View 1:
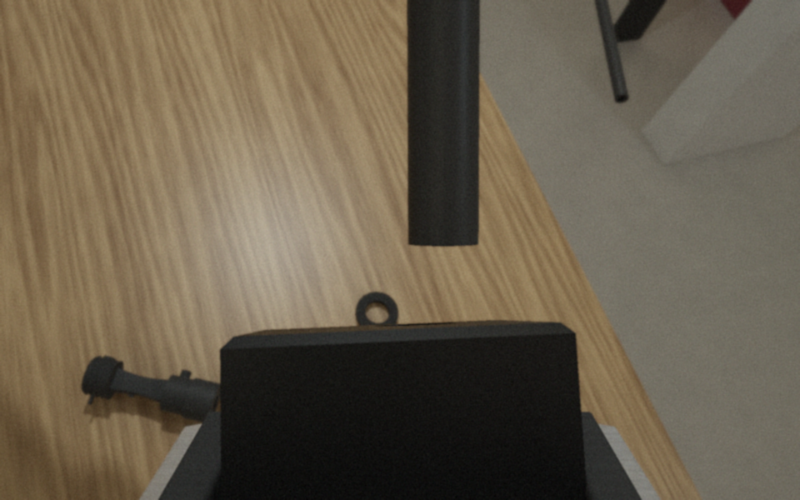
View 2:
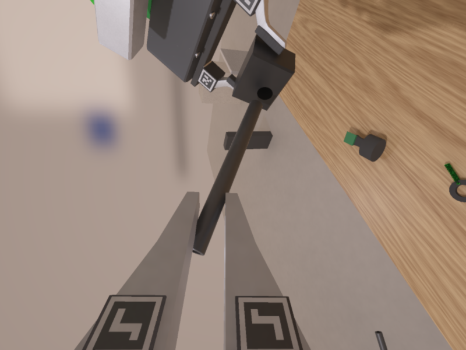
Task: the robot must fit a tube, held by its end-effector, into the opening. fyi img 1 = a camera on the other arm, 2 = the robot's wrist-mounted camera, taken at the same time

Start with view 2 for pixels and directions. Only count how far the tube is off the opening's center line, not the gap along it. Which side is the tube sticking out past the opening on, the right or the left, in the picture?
left
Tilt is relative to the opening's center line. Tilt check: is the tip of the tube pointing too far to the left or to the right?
right
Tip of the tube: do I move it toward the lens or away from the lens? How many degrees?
Toward the lens, 3°
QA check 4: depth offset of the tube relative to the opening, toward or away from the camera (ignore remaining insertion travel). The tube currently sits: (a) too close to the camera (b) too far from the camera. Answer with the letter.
b
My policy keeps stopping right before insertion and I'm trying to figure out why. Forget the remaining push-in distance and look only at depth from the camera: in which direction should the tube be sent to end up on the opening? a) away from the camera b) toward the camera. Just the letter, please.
b
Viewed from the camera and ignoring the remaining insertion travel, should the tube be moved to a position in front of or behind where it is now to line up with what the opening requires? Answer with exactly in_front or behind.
in_front
